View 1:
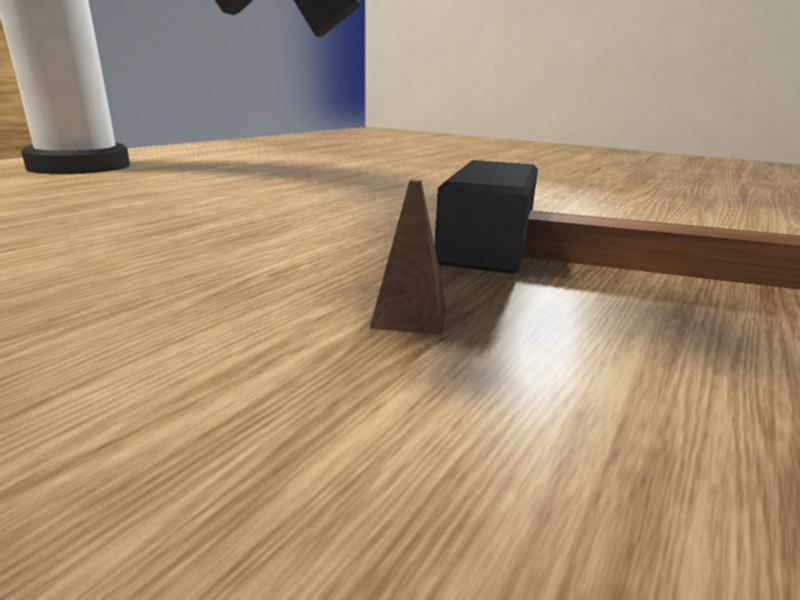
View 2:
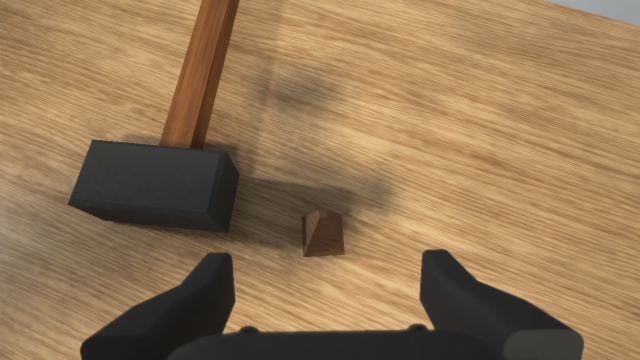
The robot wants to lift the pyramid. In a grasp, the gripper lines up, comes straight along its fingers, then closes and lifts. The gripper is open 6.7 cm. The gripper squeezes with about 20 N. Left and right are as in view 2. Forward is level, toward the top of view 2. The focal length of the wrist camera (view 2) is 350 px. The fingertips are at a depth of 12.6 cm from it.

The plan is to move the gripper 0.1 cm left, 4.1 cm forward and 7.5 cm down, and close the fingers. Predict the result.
It's held firmly, and lifts cleanly.
